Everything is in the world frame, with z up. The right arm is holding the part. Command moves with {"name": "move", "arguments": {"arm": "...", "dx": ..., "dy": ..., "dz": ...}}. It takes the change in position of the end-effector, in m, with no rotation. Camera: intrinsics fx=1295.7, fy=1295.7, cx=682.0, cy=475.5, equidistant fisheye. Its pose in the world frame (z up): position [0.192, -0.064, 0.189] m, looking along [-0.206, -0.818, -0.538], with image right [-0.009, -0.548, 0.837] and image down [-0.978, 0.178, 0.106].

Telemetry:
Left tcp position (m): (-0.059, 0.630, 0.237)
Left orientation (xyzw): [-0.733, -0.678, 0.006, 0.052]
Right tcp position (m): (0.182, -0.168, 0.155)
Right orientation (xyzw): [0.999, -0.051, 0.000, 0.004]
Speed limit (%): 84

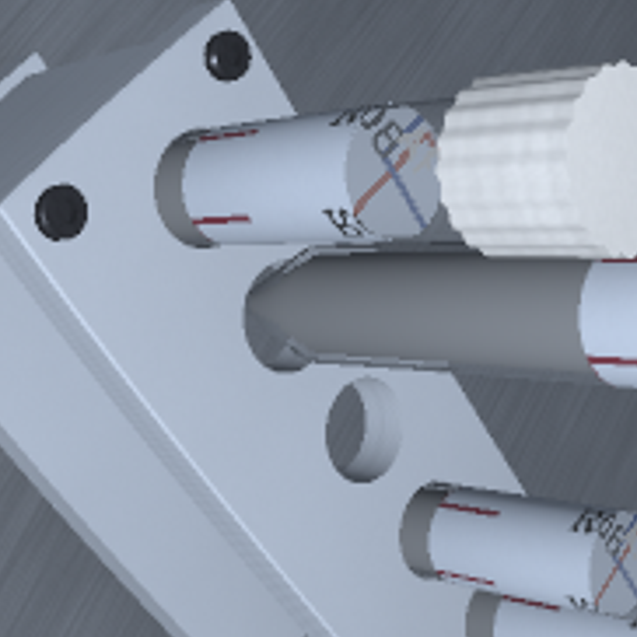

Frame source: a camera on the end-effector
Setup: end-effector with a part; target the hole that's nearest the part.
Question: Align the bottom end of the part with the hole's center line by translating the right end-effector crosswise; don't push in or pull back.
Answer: {"name": "move", "arguments": {"arm": "right", "dx": -0.002, "dy": -0.005, "dz": 0.000}}
